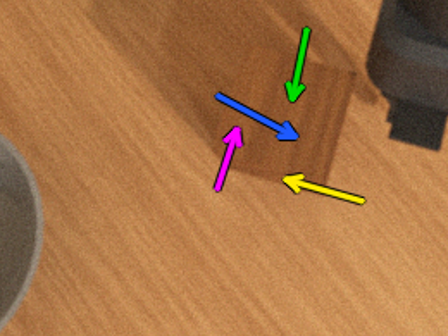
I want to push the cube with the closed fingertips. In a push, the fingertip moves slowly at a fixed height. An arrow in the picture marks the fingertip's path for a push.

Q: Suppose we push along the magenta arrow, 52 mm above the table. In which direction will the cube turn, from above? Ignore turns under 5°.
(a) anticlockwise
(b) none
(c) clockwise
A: c
